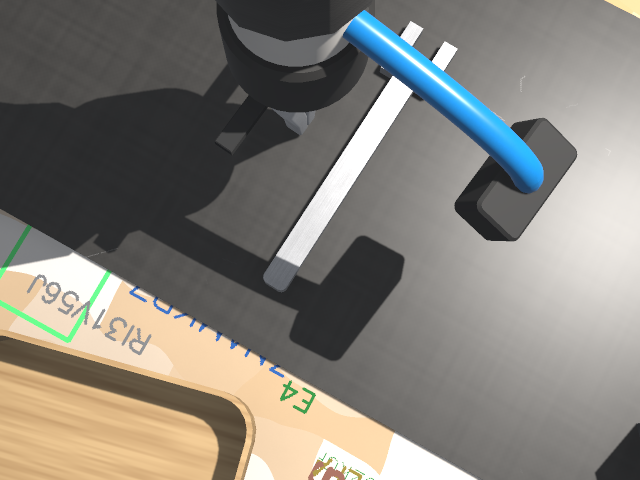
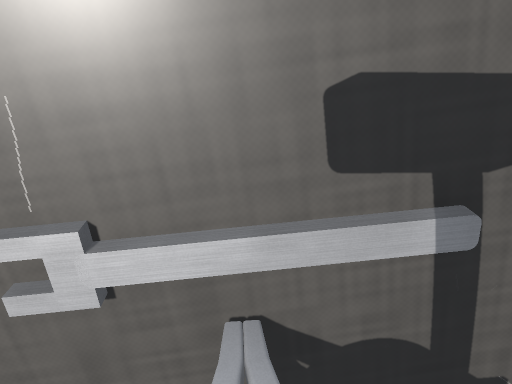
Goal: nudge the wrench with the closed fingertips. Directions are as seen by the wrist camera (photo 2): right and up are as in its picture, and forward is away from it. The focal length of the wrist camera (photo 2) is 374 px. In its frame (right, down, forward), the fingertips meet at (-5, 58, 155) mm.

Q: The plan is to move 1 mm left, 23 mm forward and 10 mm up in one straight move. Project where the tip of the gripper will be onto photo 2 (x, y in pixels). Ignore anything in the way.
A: (241, 293)

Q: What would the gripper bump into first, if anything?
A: The table
